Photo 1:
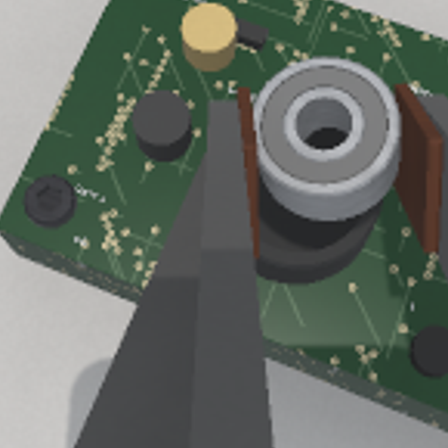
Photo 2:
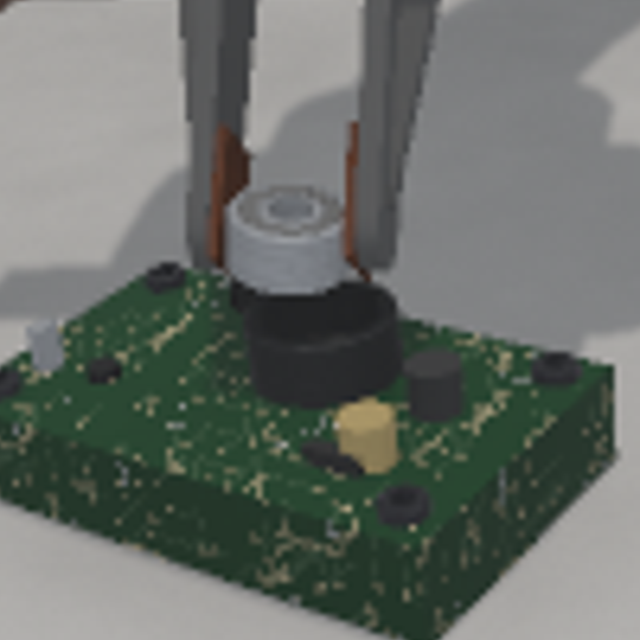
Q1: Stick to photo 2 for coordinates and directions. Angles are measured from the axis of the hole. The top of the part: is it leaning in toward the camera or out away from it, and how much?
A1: In toward the camera, 6 degrees
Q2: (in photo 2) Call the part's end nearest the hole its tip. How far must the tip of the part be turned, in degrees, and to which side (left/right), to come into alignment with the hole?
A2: 8 degrees, right
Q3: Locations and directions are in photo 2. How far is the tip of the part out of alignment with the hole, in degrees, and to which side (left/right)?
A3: 8 degrees, left
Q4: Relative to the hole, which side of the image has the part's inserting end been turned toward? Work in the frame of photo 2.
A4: Left
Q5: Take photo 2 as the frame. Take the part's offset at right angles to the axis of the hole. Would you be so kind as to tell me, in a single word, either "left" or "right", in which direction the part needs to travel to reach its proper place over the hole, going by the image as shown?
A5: right
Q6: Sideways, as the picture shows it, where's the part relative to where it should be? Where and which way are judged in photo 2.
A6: Too far left
